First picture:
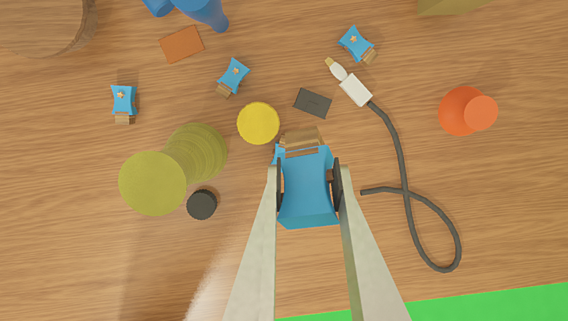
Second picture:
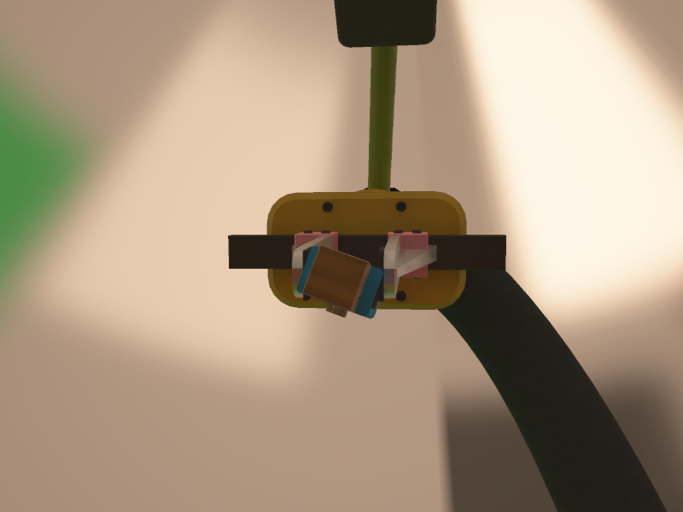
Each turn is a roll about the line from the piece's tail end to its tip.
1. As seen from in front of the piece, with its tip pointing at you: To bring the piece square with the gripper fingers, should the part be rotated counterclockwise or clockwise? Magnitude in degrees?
20° counterclockwise
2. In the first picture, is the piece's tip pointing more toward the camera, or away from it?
Away
